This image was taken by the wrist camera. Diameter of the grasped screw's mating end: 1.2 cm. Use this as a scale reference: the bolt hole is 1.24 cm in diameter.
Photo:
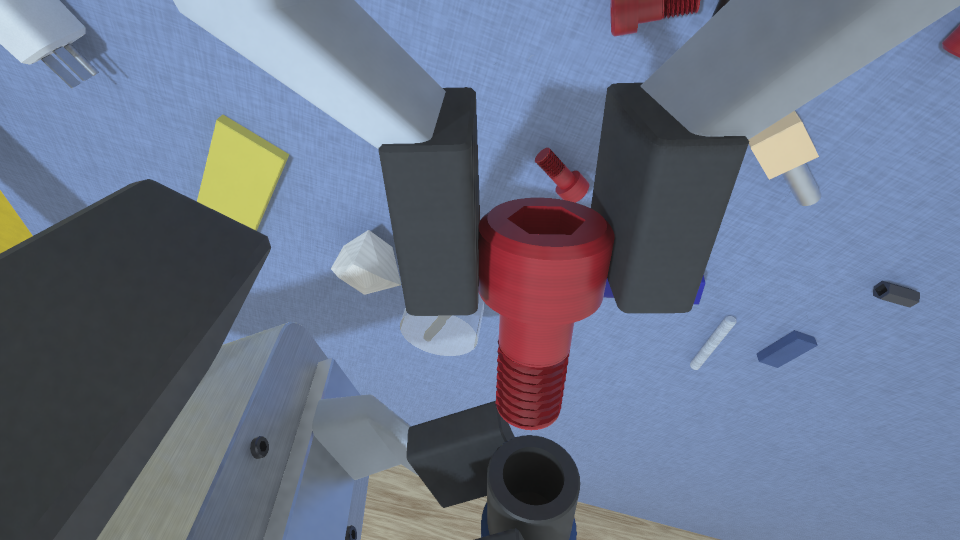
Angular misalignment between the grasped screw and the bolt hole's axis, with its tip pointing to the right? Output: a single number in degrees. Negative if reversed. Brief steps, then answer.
Tip at (528, 404)
30 mm back along its center line: (542, 259)
If it were straight, that would be at (538, 266)
The difference has a component of 3.2 px to the right
At about 7.07 px/mm, that's 3.2 / 7.07 = 0.5 mm
Its back end leans asin(0.5 / 30) = 1° that way, so its tip points to the left
Answer: -1
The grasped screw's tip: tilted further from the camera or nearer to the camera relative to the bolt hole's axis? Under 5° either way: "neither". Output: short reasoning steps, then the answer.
If it were straight, the grasped screw would be seen about 39° from end-on
It's seen about 42° from end-on
Its back end leans 42 - 39 = 3° further from the camera, so its tip points nearer to the camera
Answer: neither
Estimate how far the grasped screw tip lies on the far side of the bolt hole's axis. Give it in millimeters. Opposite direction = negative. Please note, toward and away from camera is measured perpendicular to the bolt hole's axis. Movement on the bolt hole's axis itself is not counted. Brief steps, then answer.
Tip at (528, 404), bolt hole at (533, 474)
Gap along the axis ≈ 19.7 mm
Pushed straight in, it lands at (523, 467)
Its miss has a component of 5.6 px further from the camera
Scale that way ≈ 4.59 px/mm
Offset = 5.6 / 4.59 = 1.2 mm
Answer: 1.2
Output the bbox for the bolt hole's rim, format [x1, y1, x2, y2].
[502, 447, 564, 505]
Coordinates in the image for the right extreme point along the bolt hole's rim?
(564, 479)
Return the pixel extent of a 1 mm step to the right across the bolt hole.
5.0
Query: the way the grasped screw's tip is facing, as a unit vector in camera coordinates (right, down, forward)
[-0.01, 0.86, 0.51]
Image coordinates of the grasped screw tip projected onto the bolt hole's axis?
(539, 412)
